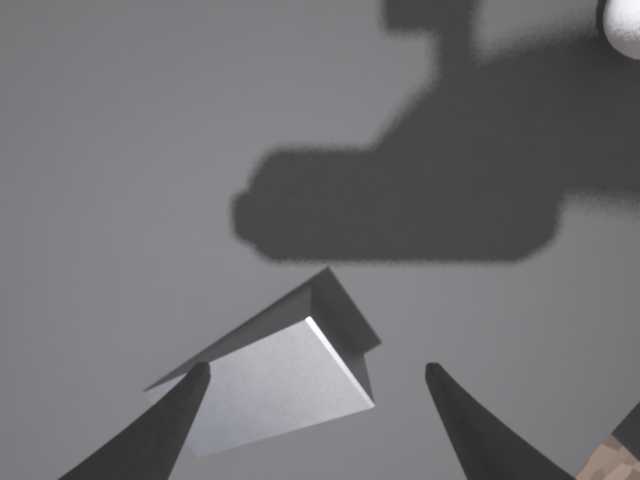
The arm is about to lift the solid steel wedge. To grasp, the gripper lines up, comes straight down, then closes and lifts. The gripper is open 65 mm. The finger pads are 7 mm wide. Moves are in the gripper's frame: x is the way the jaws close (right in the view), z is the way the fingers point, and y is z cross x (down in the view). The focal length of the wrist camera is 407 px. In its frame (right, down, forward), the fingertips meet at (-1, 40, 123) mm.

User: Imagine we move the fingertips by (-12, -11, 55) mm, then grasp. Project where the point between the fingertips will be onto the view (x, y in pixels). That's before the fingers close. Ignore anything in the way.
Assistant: (290, 279)

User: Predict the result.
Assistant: The fingers miss it, and close on air.

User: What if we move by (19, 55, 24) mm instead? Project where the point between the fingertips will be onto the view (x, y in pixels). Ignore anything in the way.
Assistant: (367, 466)

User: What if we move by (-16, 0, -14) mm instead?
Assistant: (257, 399)

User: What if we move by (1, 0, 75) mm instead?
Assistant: (320, 288)

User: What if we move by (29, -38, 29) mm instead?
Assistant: (400, 230)

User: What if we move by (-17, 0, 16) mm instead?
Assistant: (268, 346)

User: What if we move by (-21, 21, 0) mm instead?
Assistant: (251, 430)
